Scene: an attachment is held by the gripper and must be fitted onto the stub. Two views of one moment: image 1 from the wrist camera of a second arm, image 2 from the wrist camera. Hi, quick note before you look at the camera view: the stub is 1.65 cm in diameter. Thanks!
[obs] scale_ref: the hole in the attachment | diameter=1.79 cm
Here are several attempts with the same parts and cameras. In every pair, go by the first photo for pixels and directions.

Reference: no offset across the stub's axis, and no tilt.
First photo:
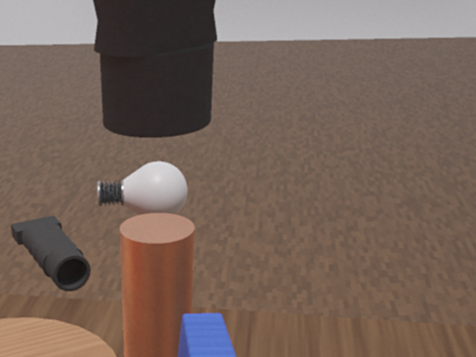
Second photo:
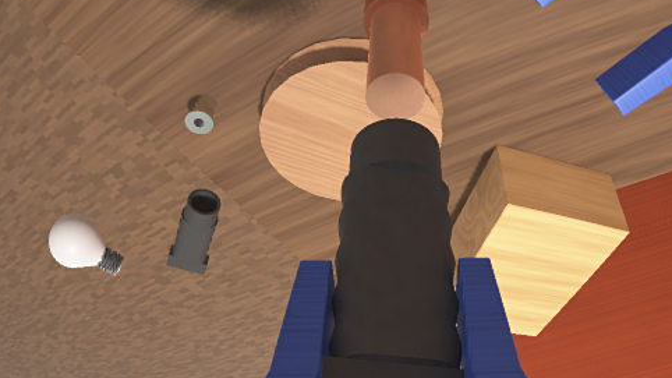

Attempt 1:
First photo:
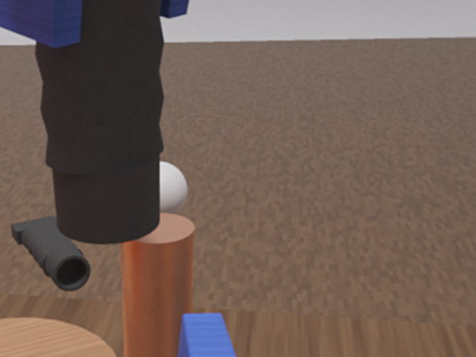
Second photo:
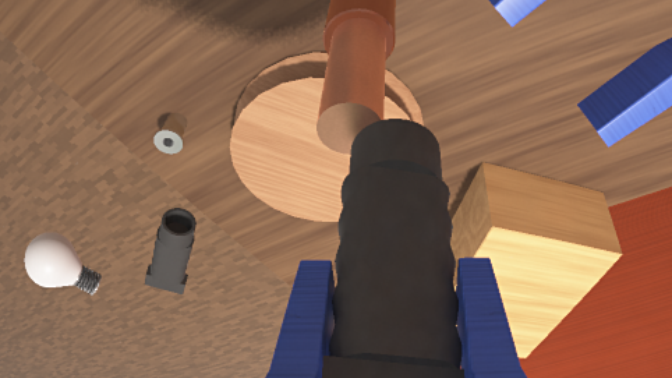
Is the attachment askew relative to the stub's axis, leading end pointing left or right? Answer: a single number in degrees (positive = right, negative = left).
0

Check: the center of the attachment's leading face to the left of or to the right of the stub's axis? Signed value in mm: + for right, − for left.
-11

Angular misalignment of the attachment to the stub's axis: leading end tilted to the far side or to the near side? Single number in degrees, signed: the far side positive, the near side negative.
0
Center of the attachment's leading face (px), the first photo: (108, 223)
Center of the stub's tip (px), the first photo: (156, 227)
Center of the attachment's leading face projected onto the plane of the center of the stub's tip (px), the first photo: (109, 239)
